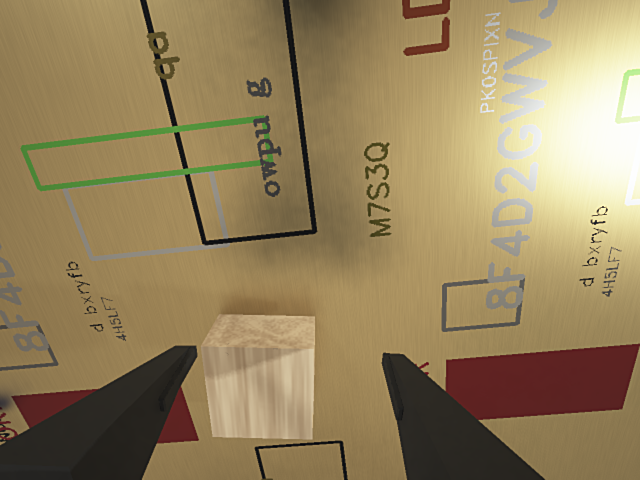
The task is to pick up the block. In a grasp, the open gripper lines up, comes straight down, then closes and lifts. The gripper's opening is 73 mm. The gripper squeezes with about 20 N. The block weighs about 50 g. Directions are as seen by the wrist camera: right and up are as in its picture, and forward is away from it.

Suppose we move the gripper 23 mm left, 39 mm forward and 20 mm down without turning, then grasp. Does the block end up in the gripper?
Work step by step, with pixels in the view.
Open fingertips: (182, 361) and (322, 367)
Their height above the table: 16 mm
Way in: clear.
The fingers overlap it by 11 mm from their tips.
Width at the pads: 53 mm
Once gripped, the pads press on it head-on.
Weight: about 50 g
Center of mass: (264, 375), 10 mm horizontally from the middle of where it's gripped
The pads can hold that.
Answer: Yes.

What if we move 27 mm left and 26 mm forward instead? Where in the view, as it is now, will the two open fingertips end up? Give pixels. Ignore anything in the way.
(162, 330) and (314, 336)

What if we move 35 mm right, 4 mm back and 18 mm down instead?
(285, 401) and (476, 408)

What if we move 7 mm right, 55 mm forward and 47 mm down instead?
(248, 398) and (375, 403)

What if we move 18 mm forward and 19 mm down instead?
(213, 378) and (374, 384)

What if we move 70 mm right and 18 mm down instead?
(375, 394) and (560, 401)

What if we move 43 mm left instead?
(89, 350) and (274, 357)

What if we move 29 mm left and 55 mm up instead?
(125, 211) and (309, 218)

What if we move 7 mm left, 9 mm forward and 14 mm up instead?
(189, 310) and (361, 317)
